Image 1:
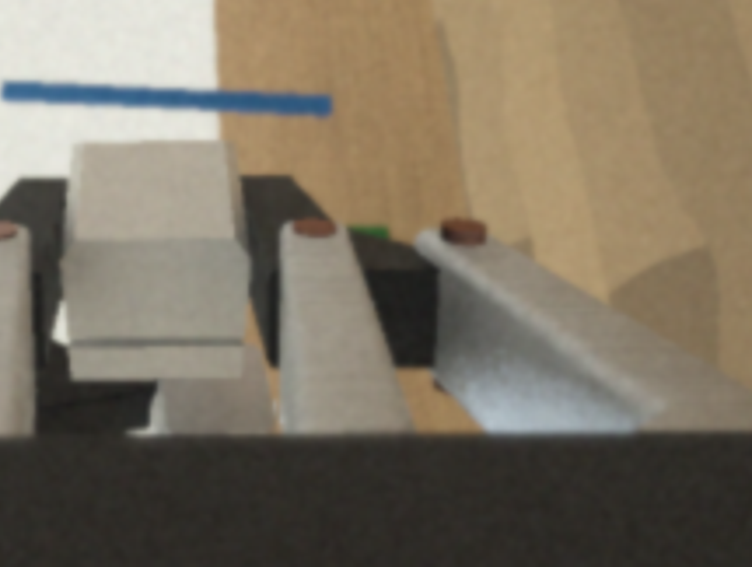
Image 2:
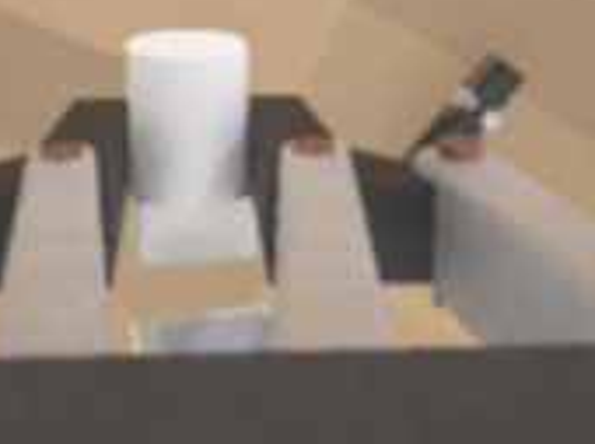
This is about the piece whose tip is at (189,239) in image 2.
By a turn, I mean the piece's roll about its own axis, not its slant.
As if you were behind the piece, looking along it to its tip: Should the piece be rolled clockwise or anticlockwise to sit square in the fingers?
clockwise
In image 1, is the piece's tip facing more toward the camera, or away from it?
toward
